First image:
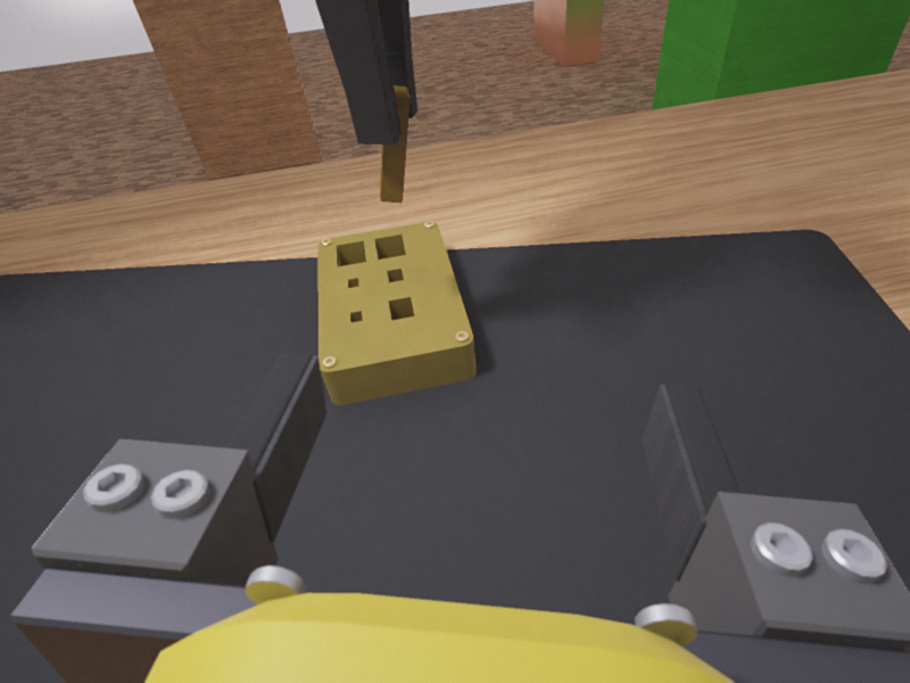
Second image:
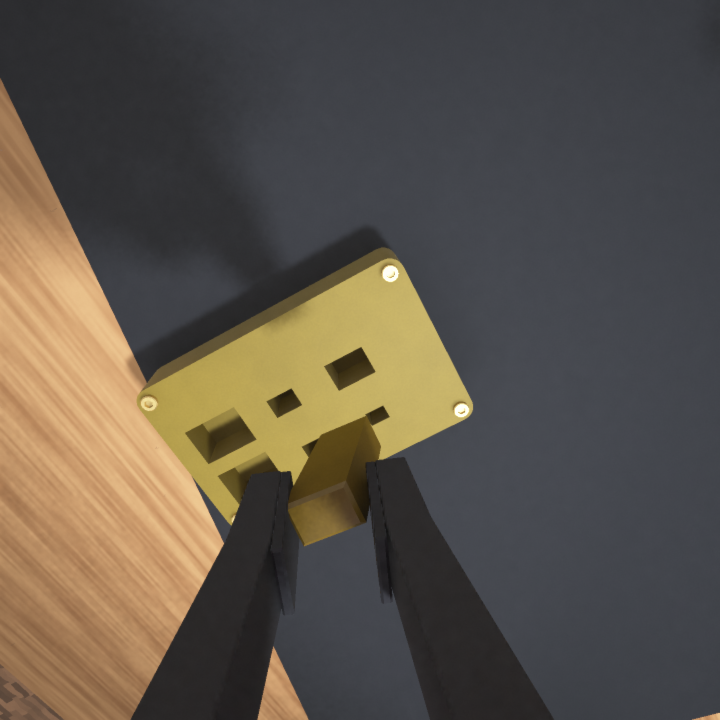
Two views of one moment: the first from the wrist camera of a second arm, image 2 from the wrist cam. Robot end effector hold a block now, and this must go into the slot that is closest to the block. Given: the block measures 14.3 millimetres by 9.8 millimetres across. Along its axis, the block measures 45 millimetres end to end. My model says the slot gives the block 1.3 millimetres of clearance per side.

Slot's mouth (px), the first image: (401, 308)
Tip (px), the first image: (390, 196)
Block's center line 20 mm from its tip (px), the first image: (393, 152)
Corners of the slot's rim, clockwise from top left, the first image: (388, 300), (410, 296), (414, 316), (391, 320)
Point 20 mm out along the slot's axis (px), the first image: (395, 278)
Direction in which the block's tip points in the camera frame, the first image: [-0.14, 0.79, 0.59]
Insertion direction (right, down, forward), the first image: [0.07, 0.73, 0.68]
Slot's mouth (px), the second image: (350, 369)
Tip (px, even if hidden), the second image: (351, 439)
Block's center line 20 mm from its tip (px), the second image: (341, 466)
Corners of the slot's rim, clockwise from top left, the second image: (323, 366), (361, 346), (375, 371), (338, 390)
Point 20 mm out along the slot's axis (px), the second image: (352, 389)
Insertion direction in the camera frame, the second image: [-0.06, -0.36, 0.93]
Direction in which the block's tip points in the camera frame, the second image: [0.11, -0.20, 0.97]
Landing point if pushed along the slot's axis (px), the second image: (344, 357)
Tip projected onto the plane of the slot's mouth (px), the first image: (411, 306)

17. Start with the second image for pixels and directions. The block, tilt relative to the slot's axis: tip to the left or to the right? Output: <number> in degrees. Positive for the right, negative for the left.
9

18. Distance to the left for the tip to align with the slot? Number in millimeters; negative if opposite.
-1.9

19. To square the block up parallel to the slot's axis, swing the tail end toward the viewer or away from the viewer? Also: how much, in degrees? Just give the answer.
11 deg away

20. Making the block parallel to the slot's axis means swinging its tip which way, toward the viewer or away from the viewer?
Toward

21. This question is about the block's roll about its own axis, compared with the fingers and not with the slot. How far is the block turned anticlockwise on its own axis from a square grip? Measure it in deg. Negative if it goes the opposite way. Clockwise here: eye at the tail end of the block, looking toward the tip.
19

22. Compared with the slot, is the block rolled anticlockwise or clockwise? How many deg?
3 deg clockwise

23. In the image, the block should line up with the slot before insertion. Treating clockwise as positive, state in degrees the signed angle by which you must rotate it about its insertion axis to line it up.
-3°

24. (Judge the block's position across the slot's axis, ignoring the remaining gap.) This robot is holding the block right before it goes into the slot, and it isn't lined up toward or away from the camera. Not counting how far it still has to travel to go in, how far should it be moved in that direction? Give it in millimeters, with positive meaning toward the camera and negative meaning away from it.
-5.0 mm

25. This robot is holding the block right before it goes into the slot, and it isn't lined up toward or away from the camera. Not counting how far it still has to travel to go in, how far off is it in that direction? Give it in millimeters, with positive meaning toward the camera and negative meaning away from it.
+5.0 mm
